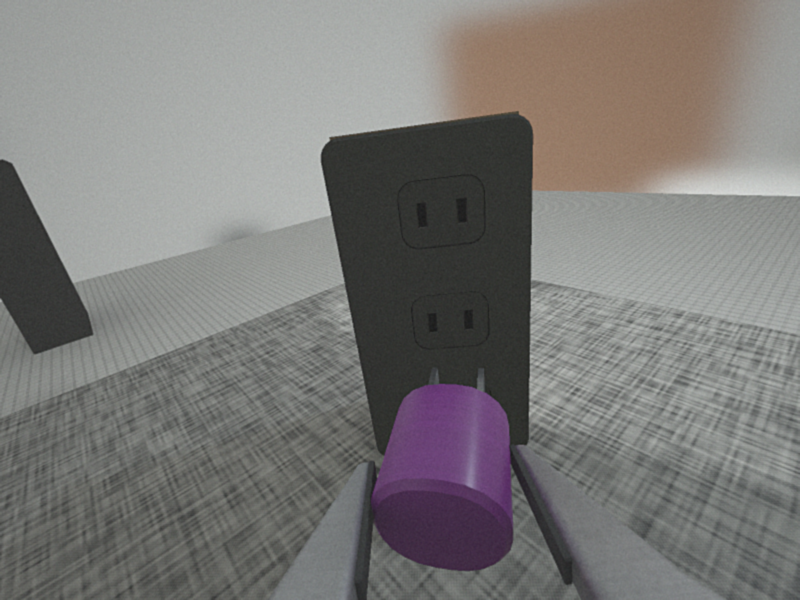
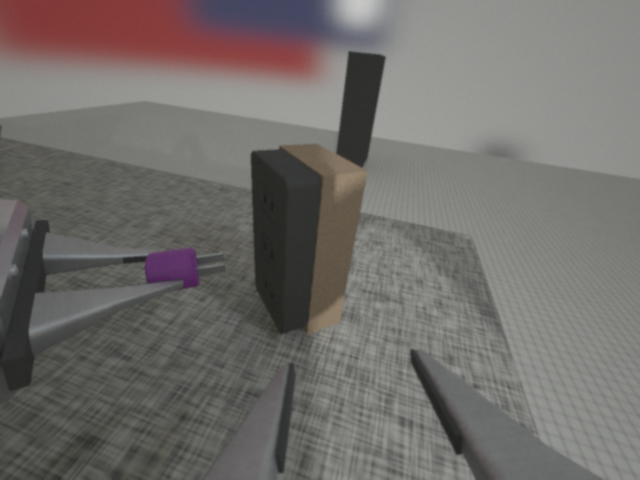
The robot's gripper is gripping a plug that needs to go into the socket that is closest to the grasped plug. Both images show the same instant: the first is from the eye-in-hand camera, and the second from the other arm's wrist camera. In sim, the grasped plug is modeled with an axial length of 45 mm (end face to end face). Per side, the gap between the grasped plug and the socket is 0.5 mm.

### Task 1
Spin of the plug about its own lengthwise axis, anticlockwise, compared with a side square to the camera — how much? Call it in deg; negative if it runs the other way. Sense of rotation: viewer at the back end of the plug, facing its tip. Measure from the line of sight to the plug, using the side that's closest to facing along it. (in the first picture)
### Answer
9
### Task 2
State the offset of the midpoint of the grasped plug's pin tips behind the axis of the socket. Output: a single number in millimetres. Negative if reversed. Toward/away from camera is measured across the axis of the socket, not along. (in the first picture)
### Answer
0.9
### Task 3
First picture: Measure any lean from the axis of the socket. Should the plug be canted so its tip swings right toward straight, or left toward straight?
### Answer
Left
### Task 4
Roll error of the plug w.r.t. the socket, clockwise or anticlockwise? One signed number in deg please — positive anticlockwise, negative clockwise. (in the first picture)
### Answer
0
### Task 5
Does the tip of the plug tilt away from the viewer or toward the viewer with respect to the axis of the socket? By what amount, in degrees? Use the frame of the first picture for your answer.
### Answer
2 deg toward
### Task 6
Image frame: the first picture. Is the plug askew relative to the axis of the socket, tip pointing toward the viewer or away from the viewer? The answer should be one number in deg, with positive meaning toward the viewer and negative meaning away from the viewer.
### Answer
2
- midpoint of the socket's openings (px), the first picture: [450, 321]
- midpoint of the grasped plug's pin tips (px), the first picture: [458, 376]
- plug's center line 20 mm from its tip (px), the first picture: [451, 429]
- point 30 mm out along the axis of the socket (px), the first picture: [457, 370]
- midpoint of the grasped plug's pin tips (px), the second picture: [224, 262]
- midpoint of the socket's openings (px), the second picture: [268, 251]
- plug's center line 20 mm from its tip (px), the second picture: [192, 267]
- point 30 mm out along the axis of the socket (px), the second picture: [226, 260]
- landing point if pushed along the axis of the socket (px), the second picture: [268, 252]
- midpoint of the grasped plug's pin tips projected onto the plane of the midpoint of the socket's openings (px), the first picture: [450, 324]
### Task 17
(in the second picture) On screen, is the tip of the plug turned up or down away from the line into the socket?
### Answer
down
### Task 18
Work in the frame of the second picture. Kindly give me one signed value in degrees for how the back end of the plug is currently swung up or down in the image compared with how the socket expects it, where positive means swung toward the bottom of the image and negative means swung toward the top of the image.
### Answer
-4°
